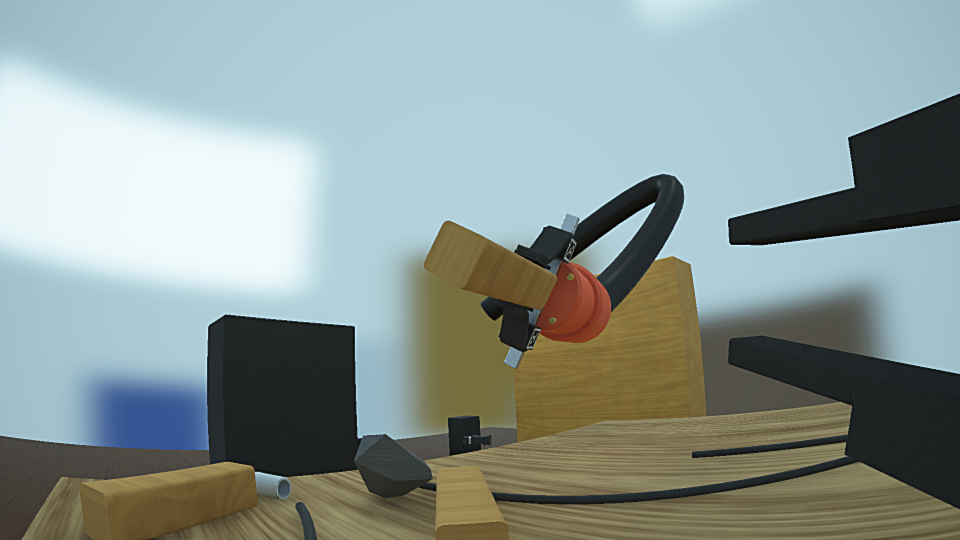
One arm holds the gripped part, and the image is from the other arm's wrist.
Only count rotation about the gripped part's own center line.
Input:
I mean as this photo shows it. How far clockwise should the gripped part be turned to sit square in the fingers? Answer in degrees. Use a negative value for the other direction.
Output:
-4.7
